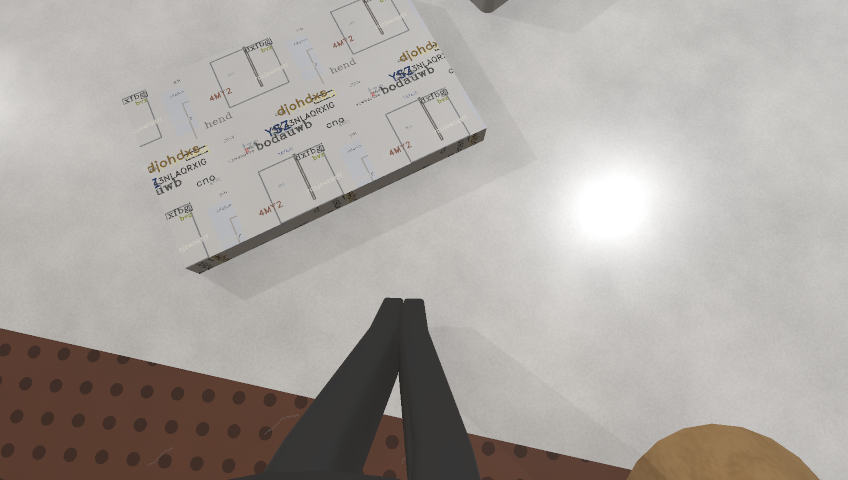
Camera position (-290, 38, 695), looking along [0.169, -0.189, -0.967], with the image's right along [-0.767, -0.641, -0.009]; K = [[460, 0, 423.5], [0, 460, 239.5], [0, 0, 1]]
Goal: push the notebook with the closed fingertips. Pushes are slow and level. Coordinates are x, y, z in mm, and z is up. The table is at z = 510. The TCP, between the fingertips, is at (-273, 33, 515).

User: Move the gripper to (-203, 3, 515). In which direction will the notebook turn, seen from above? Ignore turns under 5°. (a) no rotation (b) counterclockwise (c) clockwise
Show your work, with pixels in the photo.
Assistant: The push goes from (403, 321) to (322, 158).
In the photo, it goes mostly up.
The center of mass is at (304, 117).
The push's line passes through the center of mass.
Pushing up, through the center of mass, slides it with almost no turn.
Answer: a

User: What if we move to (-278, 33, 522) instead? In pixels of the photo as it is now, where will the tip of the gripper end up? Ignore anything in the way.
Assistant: (412, 328)

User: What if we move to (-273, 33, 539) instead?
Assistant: (399, 316)
